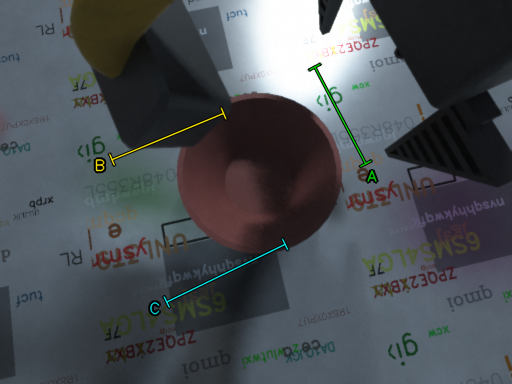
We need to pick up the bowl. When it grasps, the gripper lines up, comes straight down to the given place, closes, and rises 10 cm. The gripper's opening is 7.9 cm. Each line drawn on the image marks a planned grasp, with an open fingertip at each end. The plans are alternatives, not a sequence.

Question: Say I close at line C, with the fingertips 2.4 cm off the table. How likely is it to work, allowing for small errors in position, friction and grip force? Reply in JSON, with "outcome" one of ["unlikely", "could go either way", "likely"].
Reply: {"outcome": "unlikely"}

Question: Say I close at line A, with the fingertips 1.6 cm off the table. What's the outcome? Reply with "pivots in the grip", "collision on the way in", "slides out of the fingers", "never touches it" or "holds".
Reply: never touches it
